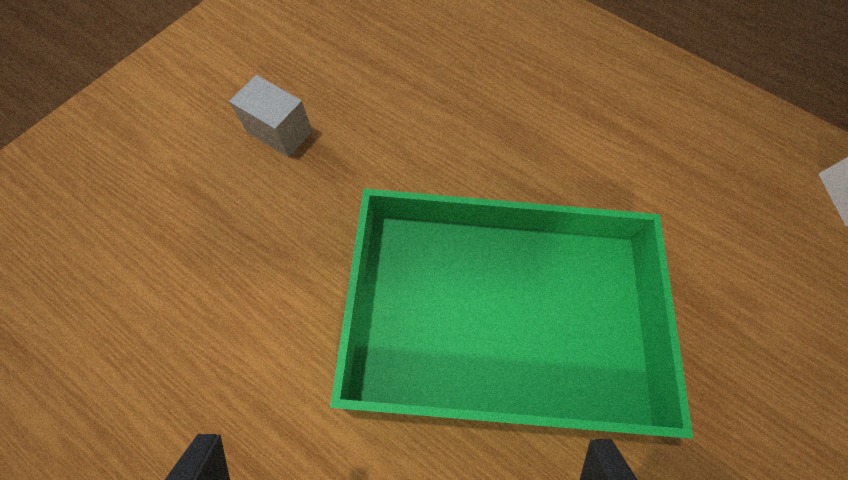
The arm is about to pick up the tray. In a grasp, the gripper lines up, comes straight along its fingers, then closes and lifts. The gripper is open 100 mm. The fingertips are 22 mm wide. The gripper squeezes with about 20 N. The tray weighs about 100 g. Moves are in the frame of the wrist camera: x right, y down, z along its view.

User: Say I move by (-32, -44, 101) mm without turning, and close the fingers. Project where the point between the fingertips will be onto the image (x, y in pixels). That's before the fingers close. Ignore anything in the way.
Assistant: (353, 277)

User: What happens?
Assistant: It's held firmly, and lifts cleanly.

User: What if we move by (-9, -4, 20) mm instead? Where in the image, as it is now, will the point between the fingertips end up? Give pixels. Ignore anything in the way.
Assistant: (380, 421)

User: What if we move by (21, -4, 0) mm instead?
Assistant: (482, 452)
